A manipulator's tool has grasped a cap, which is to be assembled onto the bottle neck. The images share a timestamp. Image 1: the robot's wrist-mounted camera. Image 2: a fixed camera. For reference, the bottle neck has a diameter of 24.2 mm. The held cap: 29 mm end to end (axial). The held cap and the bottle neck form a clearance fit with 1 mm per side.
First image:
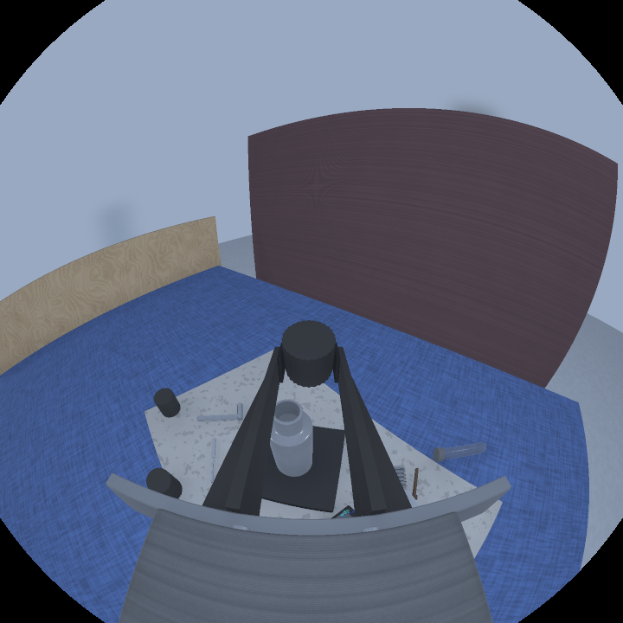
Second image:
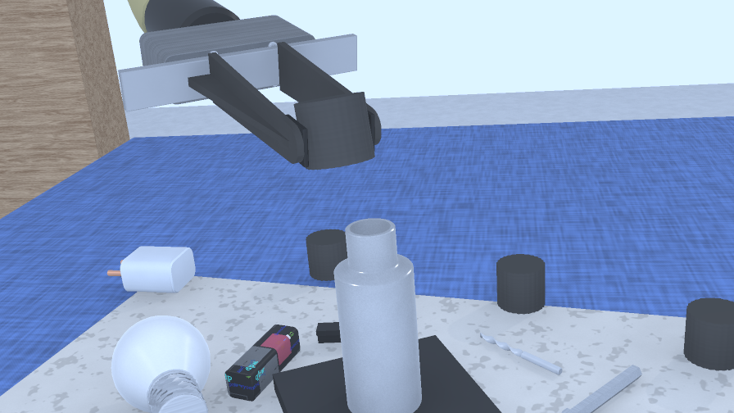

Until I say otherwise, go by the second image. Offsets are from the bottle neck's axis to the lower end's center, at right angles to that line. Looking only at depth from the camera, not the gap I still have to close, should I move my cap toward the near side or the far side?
Toward the far side.
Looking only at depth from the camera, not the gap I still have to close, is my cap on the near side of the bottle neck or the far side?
It's on the near side.
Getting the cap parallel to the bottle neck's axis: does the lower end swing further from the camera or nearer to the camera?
Further
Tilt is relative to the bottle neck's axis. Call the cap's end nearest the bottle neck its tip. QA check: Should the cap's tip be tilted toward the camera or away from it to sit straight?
The tip should be tilted 9° away from the camera.
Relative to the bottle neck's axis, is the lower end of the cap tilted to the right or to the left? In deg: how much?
5° right
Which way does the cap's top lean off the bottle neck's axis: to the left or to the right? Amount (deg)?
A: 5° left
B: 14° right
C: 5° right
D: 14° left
A
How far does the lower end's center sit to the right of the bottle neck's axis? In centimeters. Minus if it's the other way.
-1.1
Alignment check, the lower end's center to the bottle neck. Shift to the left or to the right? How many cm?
1.1 cm right
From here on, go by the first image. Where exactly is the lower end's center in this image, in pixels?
(309, 367)
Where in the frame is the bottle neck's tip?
(286, 411)
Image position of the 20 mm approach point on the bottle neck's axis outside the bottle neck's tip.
(284, 394)
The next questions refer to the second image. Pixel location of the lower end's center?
(340, 162)
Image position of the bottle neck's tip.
(370, 227)
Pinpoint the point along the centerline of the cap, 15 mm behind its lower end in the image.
(334, 128)
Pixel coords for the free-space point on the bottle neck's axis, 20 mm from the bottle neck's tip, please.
(366, 187)
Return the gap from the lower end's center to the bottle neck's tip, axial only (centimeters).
3.8
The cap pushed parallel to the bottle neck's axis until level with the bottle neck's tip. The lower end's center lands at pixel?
(347, 241)
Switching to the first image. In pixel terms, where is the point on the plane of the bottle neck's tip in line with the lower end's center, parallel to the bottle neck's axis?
(309, 402)
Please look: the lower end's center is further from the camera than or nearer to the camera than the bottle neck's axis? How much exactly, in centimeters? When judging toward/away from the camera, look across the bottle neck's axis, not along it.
0.8 cm further
